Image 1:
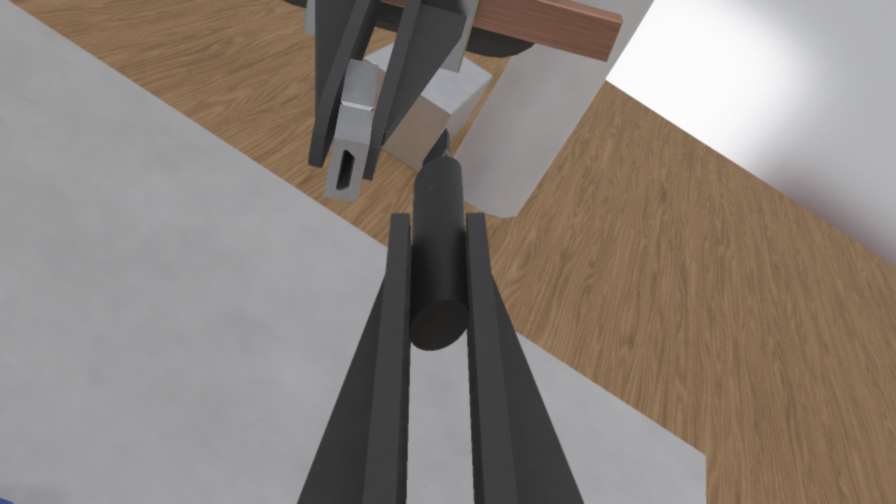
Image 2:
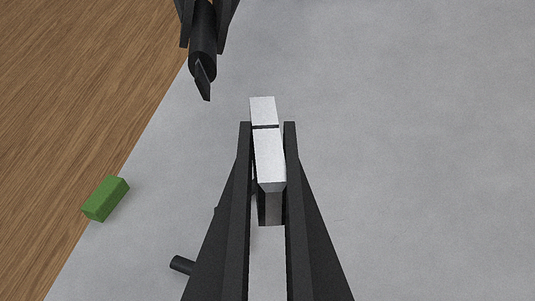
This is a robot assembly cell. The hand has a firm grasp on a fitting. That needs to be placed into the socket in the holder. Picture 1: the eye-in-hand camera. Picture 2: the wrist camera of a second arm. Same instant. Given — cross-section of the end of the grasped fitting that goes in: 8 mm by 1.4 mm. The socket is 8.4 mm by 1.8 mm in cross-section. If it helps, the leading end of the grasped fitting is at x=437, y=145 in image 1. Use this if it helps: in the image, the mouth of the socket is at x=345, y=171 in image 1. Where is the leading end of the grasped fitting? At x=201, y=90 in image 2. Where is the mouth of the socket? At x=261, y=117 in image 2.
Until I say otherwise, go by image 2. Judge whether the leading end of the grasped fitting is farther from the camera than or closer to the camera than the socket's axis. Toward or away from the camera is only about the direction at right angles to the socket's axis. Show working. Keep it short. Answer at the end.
Image 2: tip at x=201, y=90, socket at x=261, y=117
Image 1: tip at x=437, y=145, socket at x=345, y=171
Let g be the gap along the axis, d the offset away from image 2's camera, and s the offset to the right in image 2
s ≈ -14.8 mm
In image 2 it looks 8.6 mm out along the axis: 0.59 g - 0.81 d - 0.08 s = 8.6
In image 1 it looks -6.9 mm out along the axis: 0.55 g + 0.83 d - 0.03 s = -6.9
Solving: g = 0.2 mm, d = -9.0 mm
So: Closer
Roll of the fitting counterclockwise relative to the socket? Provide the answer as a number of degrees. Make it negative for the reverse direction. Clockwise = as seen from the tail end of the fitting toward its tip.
-17
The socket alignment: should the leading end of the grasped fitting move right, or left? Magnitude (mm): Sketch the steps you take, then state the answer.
Tip at x=201, y=90, socket at x=261, y=117
Gap along the axis ≈ 0.1 mm
Pushed straight in, it lands at x=201, y=90
Its miss has a component of 58.8 px left
Scale that way ≈ 3.99 px/mm
Offset = 58.8 / 3.99 = 14.7 mm
So: 14.7 mm right
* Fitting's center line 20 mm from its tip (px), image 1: x=438, y=213
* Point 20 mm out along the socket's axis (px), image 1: x=335, y=239
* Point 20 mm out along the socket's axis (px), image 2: x=256, y=77
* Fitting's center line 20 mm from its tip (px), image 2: x=203, y=51
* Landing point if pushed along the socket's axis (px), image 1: x=437, y=145
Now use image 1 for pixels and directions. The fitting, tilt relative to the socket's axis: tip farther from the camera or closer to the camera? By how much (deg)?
0°
